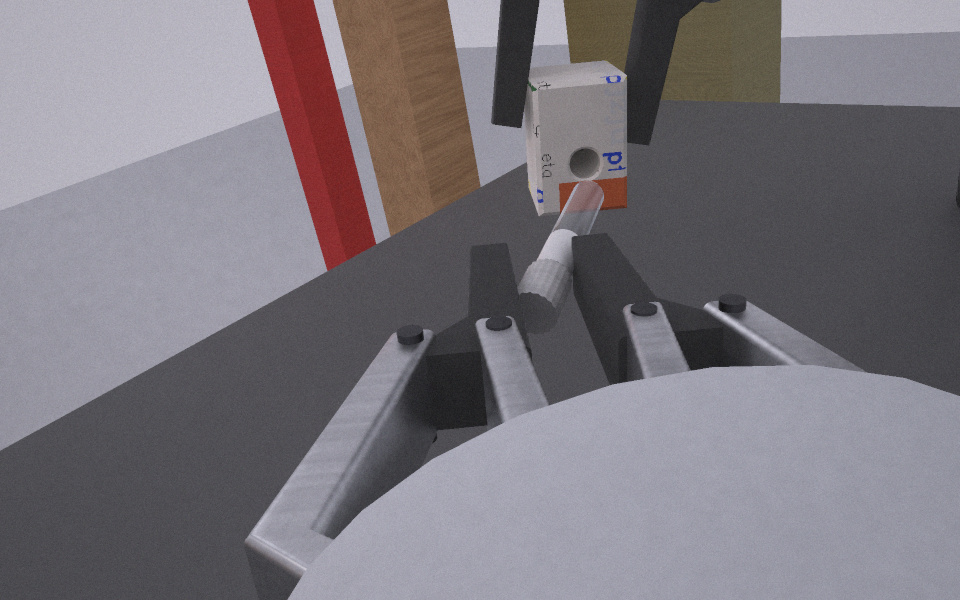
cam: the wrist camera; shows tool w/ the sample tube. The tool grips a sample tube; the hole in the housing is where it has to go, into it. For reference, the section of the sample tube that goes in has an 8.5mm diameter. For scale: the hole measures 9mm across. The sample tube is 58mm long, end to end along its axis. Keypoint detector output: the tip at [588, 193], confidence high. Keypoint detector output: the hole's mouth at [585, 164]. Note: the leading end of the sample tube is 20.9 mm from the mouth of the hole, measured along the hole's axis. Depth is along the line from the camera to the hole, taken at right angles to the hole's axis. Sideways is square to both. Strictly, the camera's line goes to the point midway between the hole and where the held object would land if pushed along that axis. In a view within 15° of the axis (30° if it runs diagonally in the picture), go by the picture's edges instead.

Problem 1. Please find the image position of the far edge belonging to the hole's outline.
[592, 176]
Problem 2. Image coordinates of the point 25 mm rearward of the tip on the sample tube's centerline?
[567, 238]
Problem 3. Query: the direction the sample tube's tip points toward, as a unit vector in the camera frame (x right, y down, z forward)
[0.32, -0.54, 0.78]
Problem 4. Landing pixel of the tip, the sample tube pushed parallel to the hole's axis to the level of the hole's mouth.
[576, 172]
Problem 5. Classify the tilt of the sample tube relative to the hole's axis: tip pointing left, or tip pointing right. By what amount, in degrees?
23 degrees right
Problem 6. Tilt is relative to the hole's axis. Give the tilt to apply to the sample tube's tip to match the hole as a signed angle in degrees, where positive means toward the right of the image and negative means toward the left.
-23°
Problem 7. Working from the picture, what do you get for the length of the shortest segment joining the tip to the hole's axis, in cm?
0.34
